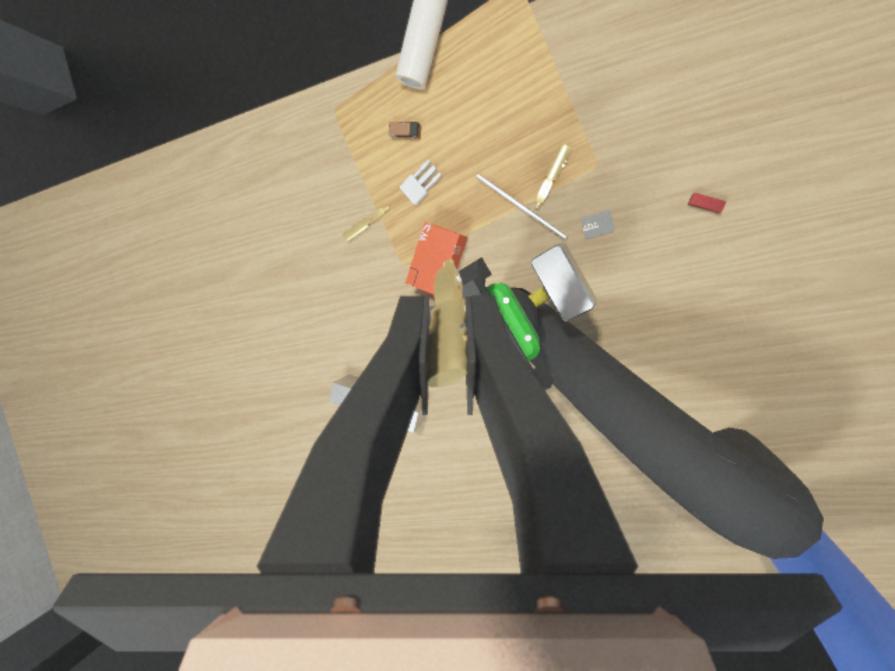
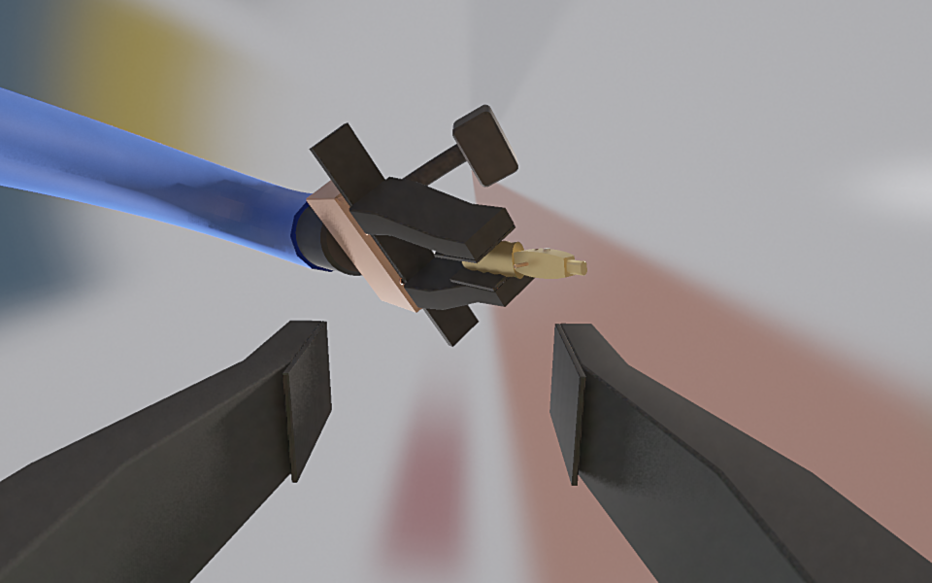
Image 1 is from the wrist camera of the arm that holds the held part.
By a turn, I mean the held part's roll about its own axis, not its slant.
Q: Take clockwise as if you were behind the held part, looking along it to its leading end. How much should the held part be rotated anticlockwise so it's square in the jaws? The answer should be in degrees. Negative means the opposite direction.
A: -29
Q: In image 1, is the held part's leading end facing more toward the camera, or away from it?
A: Away
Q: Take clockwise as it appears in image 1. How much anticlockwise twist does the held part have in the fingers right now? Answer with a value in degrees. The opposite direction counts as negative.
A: 29
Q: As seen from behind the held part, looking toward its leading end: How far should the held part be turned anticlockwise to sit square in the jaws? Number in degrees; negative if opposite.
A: -29
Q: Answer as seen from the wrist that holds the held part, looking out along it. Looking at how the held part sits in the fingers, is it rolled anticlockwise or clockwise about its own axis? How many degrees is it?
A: Anticlockwise, 29 degrees
